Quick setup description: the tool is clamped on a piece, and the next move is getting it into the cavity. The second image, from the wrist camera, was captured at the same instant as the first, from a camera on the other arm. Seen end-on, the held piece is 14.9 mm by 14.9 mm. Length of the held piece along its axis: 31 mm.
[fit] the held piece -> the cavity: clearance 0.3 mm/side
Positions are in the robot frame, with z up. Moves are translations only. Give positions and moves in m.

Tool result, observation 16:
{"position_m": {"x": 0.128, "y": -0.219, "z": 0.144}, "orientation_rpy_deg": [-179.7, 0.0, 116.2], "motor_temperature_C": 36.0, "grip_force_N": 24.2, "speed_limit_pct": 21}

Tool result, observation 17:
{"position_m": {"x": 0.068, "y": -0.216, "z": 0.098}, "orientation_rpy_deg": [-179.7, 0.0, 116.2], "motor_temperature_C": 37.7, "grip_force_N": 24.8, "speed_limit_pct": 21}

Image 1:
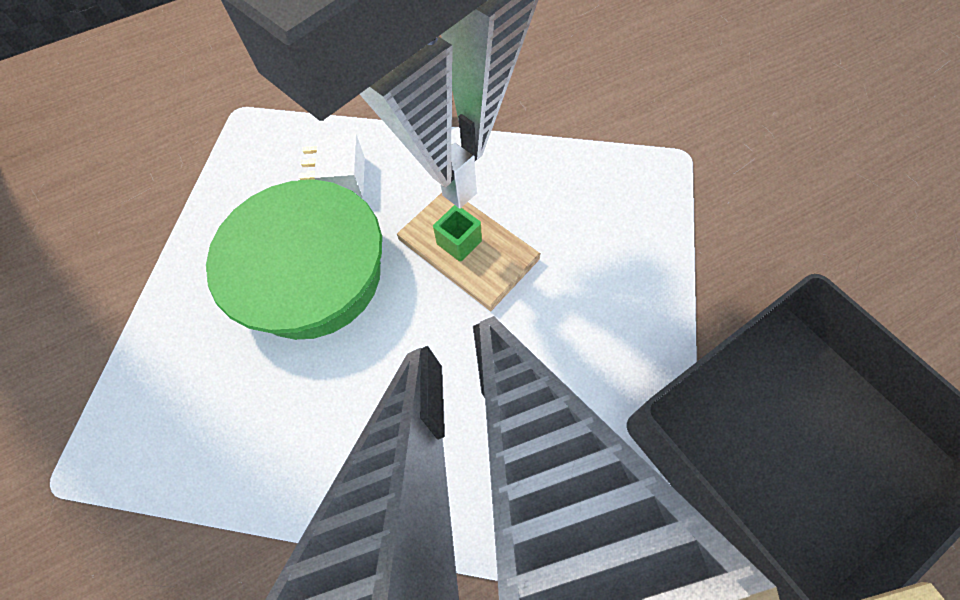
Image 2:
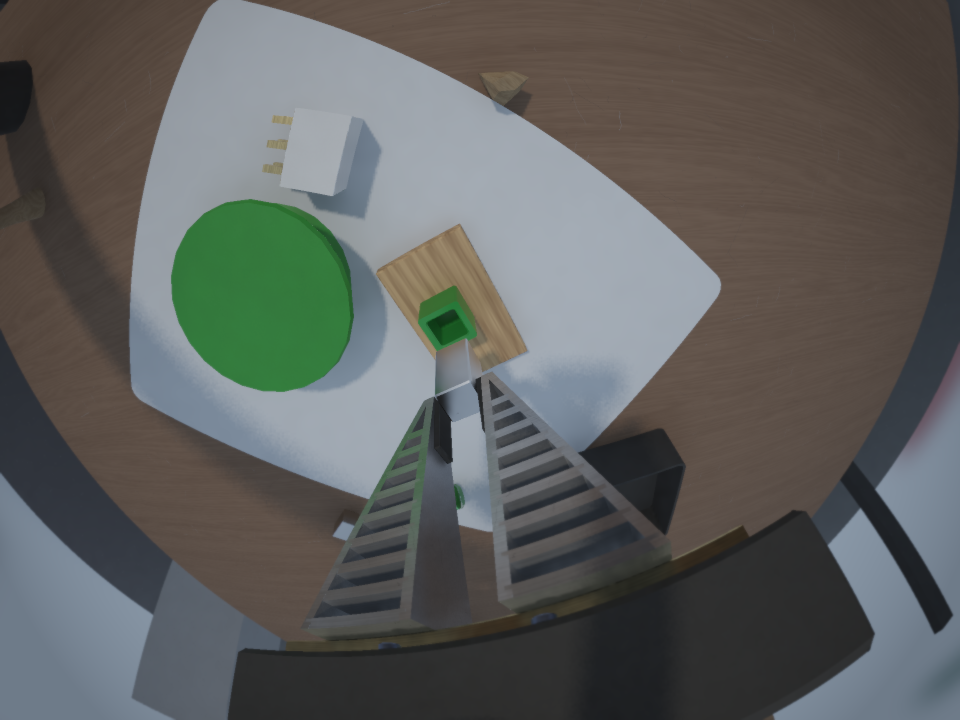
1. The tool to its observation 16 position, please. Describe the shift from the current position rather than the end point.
{"x": 0.060, "y": -0.003, "z": 0.046}

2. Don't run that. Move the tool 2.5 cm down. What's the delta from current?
{"x": 0.000, "y": 0.000, "z": -0.025}

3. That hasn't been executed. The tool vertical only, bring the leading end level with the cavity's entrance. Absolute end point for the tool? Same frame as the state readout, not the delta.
{"x": 0.068, "y": -0.216, "z": 0.071}
